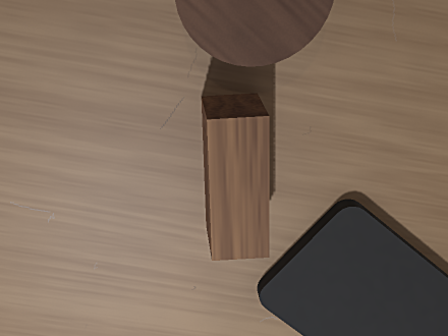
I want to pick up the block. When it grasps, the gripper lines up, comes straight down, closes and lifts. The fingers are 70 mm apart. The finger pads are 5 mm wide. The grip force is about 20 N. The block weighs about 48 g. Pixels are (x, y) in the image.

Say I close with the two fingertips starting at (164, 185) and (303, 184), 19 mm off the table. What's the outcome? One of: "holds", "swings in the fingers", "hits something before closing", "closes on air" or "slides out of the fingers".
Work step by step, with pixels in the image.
Way in: clear.
The fingers overlap it by 19 mm from their tips.
Width at the pads: 28 mm
Once gripped, the pads press on it head-on.
Weight: about 48 g
Center of mass: (234, 175), 5 mm horizontally from the middle of where it's gripped
The pads can hold that.
Answer: holds
